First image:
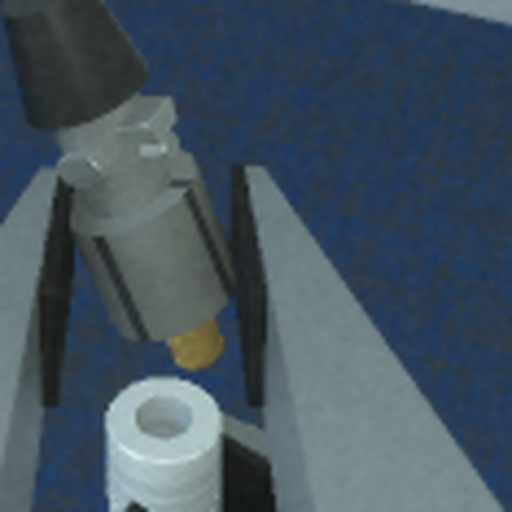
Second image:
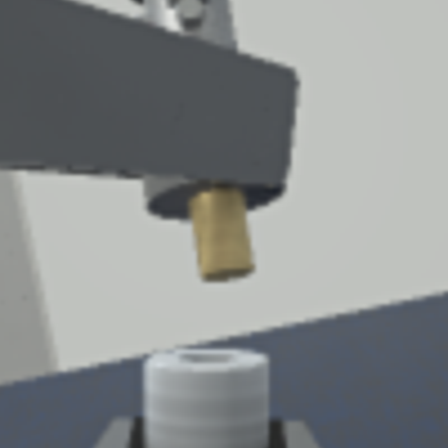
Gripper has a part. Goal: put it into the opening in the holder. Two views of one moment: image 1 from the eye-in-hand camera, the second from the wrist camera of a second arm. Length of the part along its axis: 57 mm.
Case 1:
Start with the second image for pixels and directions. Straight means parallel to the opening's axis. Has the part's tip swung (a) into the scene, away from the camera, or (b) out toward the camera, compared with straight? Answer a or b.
b
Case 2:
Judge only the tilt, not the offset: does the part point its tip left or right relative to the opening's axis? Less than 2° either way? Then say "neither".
Right
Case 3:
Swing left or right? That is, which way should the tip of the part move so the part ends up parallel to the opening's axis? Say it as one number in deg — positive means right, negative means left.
-8.5
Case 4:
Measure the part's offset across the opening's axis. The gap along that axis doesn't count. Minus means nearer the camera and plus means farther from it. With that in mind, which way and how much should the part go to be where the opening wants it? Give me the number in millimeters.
+4 mm
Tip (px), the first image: [199, 351]
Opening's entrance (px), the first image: [164, 416]
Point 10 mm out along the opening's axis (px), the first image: [164, 358]
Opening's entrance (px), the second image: [208, 357]
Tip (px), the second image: [227, 275]
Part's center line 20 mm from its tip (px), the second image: [205, 129]
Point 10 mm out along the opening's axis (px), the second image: [208, 281]
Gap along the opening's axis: 11 mm
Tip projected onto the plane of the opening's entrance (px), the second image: [227, 363]
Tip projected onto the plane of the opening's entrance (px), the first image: [199, 416]
